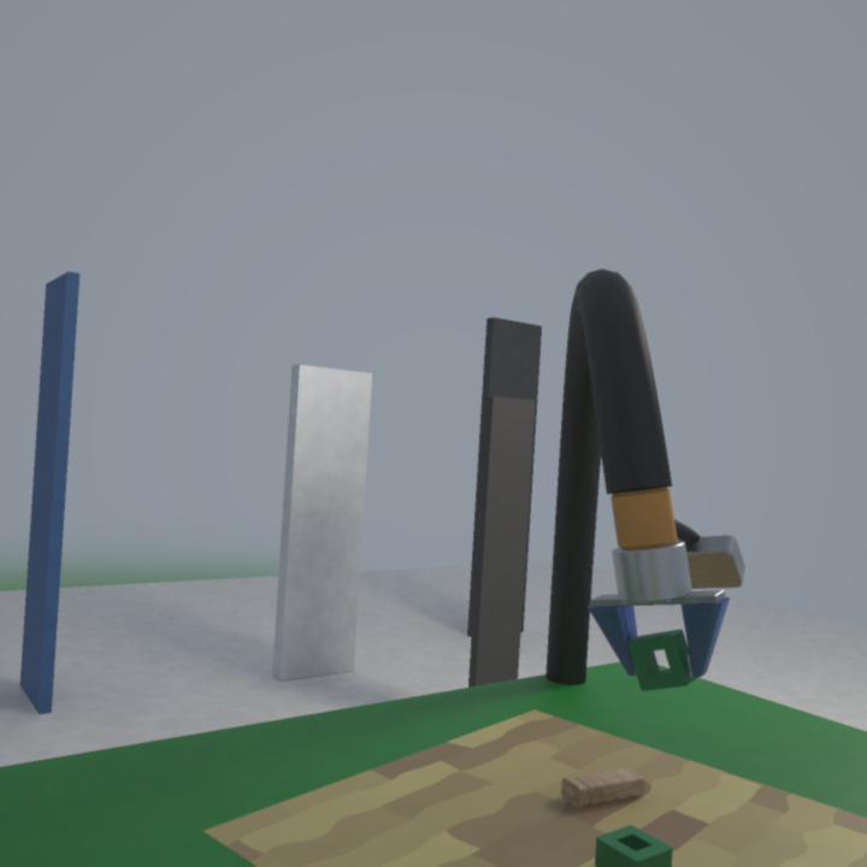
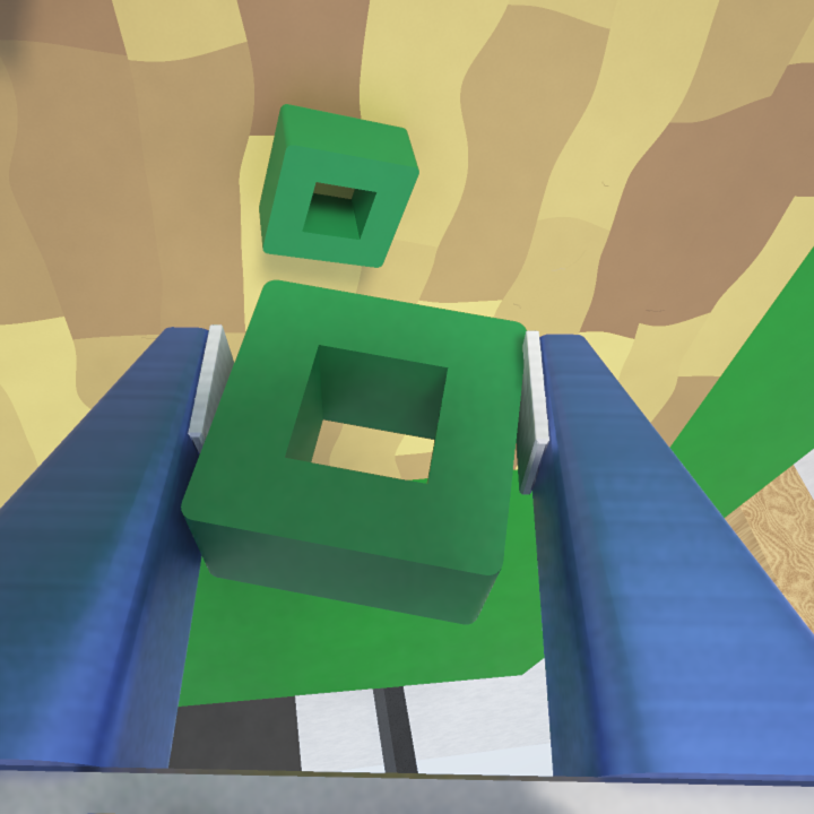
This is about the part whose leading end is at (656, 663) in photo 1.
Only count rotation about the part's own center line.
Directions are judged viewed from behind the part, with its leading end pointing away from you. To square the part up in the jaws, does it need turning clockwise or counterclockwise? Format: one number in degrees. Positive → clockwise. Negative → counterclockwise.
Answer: -9
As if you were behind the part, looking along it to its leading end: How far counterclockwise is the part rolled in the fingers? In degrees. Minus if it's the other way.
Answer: -9
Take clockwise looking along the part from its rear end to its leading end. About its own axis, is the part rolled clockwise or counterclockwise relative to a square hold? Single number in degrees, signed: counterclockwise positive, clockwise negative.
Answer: -9
